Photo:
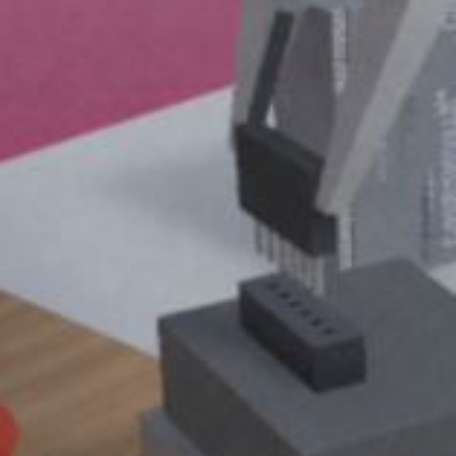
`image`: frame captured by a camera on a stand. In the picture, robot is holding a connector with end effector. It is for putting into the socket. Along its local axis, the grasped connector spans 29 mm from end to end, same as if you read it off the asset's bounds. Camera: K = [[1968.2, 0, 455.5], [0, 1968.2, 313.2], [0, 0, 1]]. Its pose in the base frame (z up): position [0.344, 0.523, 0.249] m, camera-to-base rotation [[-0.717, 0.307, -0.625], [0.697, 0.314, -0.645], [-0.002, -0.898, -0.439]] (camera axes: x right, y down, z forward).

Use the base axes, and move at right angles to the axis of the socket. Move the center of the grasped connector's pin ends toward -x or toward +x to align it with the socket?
-x
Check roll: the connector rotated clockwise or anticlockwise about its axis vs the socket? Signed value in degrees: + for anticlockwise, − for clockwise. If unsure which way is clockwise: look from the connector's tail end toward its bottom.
2
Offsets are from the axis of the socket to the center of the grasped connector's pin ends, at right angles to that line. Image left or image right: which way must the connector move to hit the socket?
Image right
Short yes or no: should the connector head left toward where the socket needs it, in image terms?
No
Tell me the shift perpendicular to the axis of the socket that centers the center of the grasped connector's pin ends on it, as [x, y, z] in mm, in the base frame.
[-1.5, 1.2, 0.0]
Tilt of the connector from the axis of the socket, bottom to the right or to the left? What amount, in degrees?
0°
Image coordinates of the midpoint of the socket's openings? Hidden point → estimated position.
(299, 307)
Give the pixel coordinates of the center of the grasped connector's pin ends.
(288, 273)
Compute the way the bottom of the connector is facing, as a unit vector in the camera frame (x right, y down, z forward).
[0.00, 0.90, 0.44]
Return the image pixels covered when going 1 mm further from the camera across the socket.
2.1
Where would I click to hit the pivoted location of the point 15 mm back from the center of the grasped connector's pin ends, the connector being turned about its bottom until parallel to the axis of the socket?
(285, 206)
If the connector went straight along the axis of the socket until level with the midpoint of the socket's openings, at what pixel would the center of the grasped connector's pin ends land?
(290, 307)
